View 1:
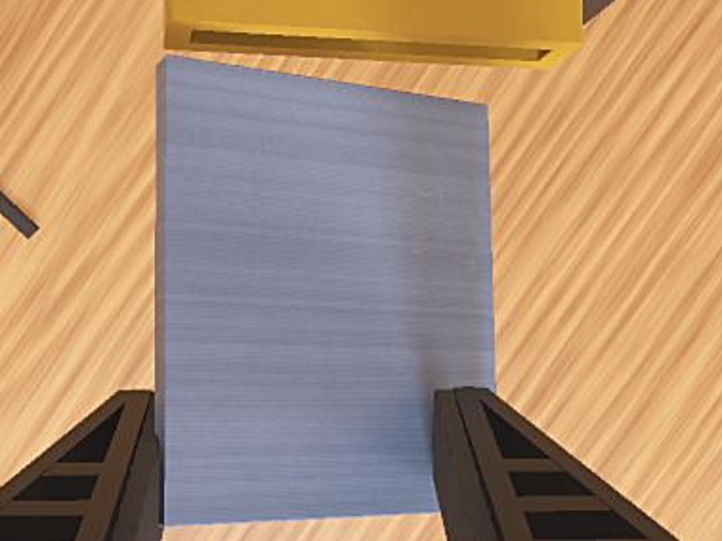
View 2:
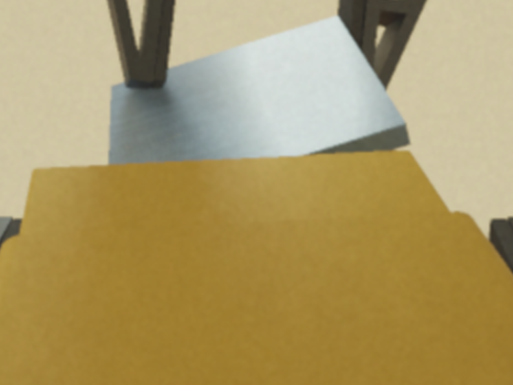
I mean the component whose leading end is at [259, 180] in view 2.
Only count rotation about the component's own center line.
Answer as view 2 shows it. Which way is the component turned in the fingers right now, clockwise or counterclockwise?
Counterclockwise
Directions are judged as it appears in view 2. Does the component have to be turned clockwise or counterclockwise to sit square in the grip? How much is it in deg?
26 degrees clockwise
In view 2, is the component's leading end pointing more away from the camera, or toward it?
Toward
